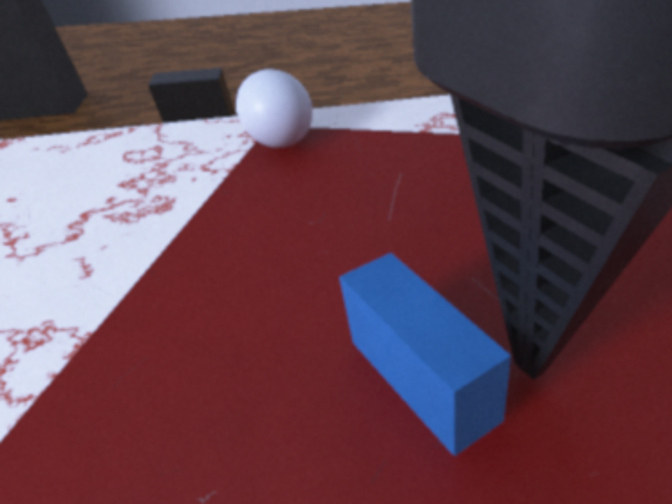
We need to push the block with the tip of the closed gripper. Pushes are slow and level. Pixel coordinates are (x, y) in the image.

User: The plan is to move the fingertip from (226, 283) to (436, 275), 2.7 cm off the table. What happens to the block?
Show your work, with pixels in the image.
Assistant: In the image, it goes mostly right.
The center of mass is at (420, 348). Projected to the push's height, it's at (419, 327).
The push's line passes above the center of mass.
Pushing right, above the center of mass, turns it clockwise.
Answer: It slides, and turns clockwise by about 35° (seen from above).
